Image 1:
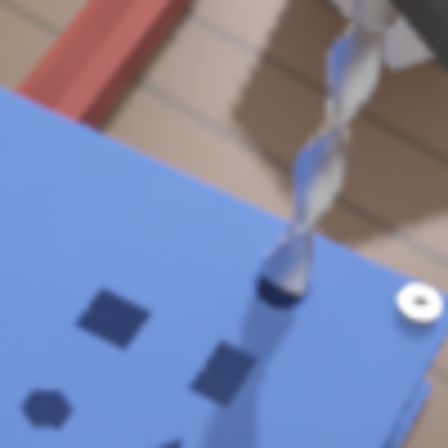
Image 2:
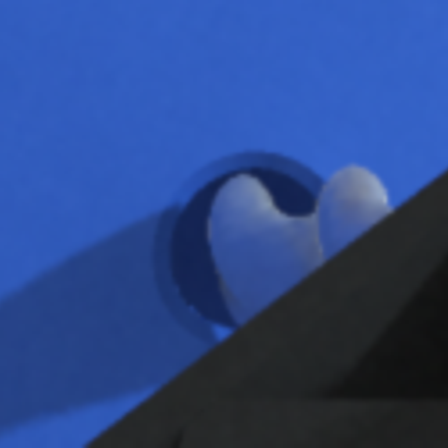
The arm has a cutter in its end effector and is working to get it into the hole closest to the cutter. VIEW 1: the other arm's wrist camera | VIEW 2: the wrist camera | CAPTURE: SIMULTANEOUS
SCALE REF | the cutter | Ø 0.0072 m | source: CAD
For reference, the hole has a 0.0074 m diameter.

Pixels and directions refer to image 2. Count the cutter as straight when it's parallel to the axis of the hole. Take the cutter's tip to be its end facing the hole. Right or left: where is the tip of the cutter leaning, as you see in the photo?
left
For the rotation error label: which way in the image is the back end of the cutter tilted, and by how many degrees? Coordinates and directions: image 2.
Right, 12°
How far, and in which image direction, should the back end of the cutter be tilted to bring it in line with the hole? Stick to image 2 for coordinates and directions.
12° to the left
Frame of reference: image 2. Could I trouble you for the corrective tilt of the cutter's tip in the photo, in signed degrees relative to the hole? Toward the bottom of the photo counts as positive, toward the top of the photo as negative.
-4°
